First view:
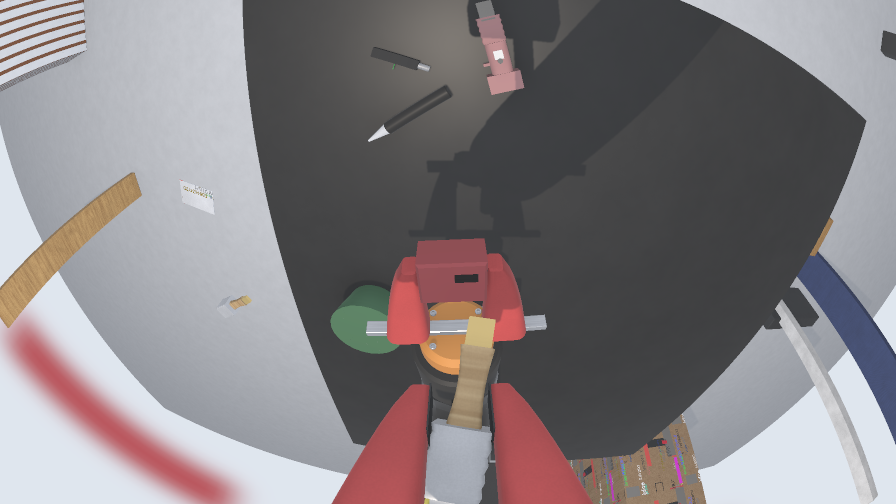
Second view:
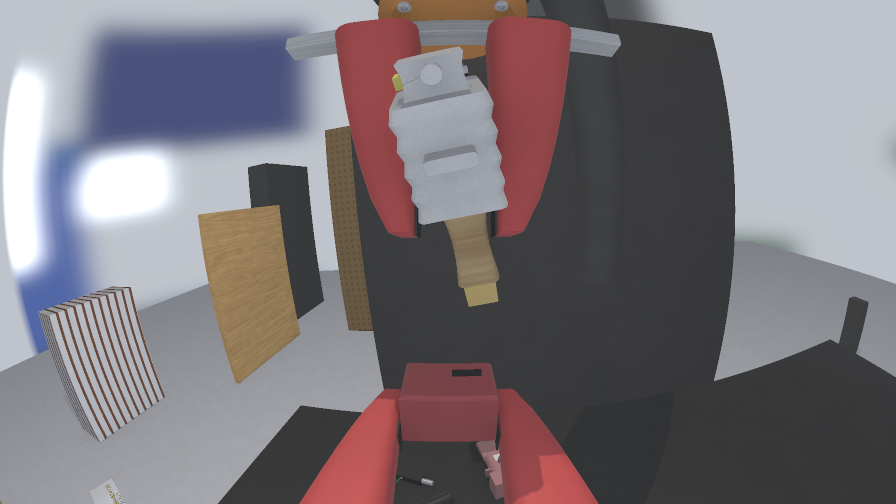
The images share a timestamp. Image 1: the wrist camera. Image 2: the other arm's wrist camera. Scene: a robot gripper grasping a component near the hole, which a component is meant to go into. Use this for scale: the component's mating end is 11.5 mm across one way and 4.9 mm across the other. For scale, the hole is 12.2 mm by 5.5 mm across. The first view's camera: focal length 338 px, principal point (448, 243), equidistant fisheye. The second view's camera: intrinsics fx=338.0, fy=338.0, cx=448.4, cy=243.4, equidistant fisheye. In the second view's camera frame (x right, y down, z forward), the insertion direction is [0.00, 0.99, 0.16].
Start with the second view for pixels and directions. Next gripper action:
Tilt the component's rear end 9° right and 30° away from the camera, pivoting on its leading end. Move the component 5.5 mm left and 3.6 mm toward the camera. Then slide it straight in.
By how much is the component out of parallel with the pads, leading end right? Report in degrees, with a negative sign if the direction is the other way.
11
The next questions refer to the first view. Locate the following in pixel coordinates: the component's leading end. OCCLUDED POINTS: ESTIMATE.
(482, 318)
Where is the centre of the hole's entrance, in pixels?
(466, 278)
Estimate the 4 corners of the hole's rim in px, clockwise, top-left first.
(454, 275), (478, 274), (478, 282), (454, 283)
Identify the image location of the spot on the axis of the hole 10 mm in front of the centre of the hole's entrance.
(467, 292)
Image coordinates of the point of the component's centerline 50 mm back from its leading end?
(462, 432)
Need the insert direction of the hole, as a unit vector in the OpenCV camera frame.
[0.00, -0.58, 0.81]
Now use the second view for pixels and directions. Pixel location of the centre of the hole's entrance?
(467, 372)
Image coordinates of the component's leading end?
(482, 299)
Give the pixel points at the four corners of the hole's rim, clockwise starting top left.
(451, 369), (481, 369), (482, 375), (451, 376)
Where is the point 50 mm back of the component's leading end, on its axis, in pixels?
(458, 186)
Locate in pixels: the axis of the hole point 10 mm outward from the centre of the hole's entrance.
(467, 351)
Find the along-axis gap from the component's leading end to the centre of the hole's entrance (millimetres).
30.5 mm
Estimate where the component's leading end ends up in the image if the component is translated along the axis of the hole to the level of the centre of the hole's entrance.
(480, 368)
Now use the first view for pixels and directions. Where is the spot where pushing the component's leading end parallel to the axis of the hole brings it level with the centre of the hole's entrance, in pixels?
(477, 273)
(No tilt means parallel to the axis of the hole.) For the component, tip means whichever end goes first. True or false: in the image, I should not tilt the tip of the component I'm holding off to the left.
False
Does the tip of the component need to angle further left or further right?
Further left
